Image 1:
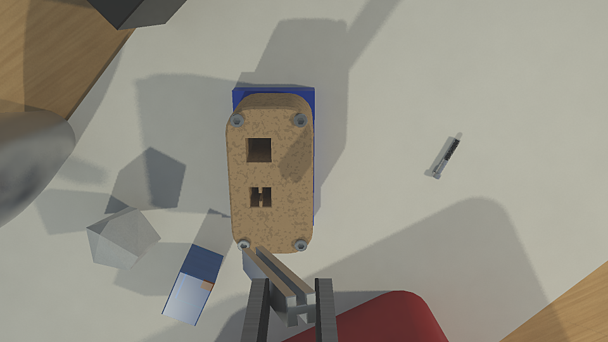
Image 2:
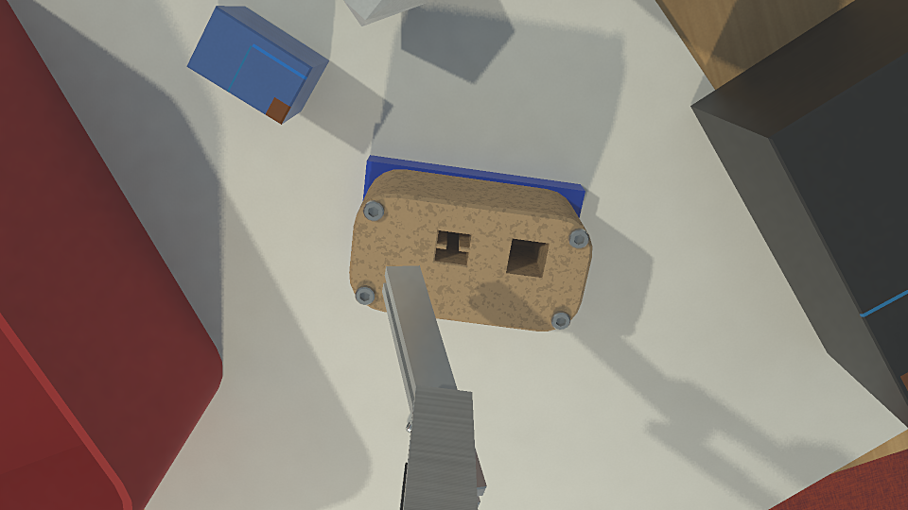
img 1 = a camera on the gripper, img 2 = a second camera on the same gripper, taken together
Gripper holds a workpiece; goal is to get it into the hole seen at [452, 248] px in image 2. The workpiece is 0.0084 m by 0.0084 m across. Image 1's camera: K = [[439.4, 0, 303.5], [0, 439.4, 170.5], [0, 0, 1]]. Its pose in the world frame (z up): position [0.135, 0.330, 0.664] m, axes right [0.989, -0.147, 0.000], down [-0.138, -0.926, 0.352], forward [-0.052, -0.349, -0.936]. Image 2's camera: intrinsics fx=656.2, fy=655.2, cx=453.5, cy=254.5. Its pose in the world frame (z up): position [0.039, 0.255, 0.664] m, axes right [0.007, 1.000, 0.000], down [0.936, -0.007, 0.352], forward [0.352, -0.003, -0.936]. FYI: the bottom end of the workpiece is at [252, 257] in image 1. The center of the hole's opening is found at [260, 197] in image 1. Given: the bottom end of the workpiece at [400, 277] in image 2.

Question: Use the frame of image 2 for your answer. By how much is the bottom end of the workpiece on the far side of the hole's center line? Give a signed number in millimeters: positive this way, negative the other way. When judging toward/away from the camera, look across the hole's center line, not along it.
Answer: -1
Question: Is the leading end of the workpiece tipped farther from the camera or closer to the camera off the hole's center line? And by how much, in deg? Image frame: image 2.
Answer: Closer, 20.5°
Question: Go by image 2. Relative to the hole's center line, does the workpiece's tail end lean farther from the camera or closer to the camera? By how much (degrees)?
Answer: Farther, 20.5°
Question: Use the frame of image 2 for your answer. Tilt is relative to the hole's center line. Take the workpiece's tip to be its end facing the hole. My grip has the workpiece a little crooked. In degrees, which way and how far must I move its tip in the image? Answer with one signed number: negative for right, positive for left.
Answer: -16.1°
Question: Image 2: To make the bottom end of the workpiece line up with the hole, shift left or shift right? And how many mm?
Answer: Right, 13 mm
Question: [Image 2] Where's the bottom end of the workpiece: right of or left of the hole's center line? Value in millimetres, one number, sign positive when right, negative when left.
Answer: -13
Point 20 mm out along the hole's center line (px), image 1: [255, 217]
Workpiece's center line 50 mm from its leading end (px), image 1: [290, 297]
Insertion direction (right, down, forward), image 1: [0.00, -0.35, 0.94]
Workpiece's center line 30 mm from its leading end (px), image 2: [426, 372]
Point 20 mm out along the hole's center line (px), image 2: [452, 274]
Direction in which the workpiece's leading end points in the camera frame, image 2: [-0.24, -0.66, 0.71]
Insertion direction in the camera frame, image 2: [0.00, -0.35, 0.94]
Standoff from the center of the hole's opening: 28 mm
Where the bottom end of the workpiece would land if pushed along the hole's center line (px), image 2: [408, 240]
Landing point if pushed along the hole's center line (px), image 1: [259, 223]
